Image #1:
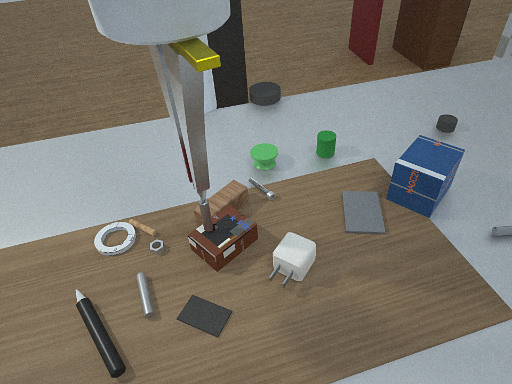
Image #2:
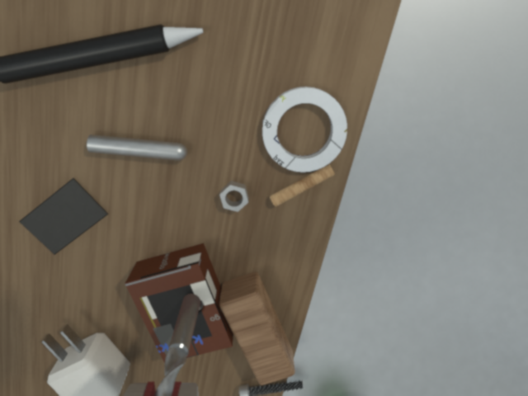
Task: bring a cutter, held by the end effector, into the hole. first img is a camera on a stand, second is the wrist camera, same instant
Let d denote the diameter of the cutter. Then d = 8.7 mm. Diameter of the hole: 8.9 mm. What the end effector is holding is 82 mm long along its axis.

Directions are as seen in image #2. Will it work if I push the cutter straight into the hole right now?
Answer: Not yet. Shift the cutter 2 mm right and 5 mm to the far side. Then guide it straight in.
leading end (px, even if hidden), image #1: (208, 228)
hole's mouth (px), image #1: (213, 226)
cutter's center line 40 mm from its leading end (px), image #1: (202, 198)
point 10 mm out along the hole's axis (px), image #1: (212, 219)
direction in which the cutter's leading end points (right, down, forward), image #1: [0.04, 0.73, 0.69]
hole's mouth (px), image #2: (194, 306)
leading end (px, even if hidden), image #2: (192, 299)
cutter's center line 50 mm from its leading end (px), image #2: (171, 377)
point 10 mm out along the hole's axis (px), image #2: (191, 319)
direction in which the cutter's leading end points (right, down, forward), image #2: [0.00, -0.37, 0.93]
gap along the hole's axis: 1 mm
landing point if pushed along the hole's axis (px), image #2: (192, 298)
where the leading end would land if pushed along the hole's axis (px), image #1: (208, 229)
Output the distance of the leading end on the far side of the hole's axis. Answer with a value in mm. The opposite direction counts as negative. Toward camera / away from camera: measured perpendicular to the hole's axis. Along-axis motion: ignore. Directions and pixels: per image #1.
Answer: -2
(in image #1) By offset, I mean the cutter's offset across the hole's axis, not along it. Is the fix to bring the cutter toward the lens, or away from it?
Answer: Away from the lens, 2 mm.
